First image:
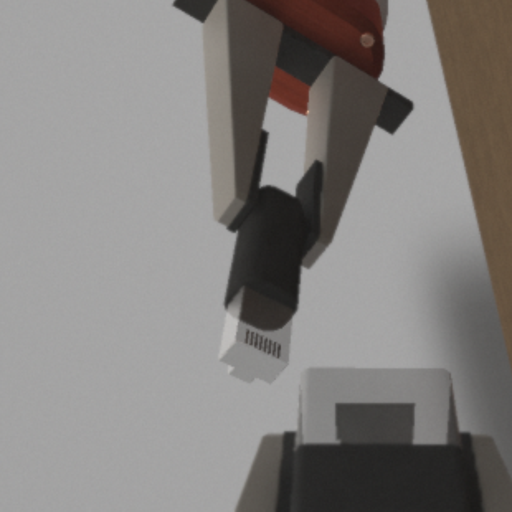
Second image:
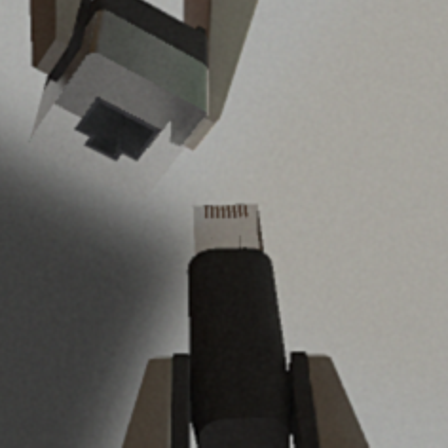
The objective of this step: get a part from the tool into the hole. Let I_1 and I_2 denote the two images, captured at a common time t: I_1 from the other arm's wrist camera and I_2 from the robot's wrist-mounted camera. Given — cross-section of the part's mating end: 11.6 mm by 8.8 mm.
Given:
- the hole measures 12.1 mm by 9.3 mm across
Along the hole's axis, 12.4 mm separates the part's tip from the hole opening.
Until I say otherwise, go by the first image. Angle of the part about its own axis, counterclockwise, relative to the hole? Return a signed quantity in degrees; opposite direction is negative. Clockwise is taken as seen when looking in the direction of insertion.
34

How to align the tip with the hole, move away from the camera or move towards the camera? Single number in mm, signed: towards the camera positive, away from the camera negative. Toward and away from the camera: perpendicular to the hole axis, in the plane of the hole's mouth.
-1

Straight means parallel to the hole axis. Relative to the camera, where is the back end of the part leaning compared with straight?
Toward the camera

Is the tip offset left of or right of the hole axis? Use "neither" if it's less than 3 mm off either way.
Left

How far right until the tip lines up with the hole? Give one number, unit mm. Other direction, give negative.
23
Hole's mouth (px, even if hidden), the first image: [374, 422]
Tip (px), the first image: [253, 363]
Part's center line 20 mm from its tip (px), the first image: [263, 290]
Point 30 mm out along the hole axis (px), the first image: [370, 310]
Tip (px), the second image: [225, 218]
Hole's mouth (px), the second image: [117, 129]
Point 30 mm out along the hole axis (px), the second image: [102, 241]
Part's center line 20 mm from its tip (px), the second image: [231, 296]
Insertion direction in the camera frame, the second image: [0.02, -0.47, 0.88]
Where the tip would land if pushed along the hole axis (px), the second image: [224, 175]
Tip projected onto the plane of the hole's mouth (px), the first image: [245, 413]
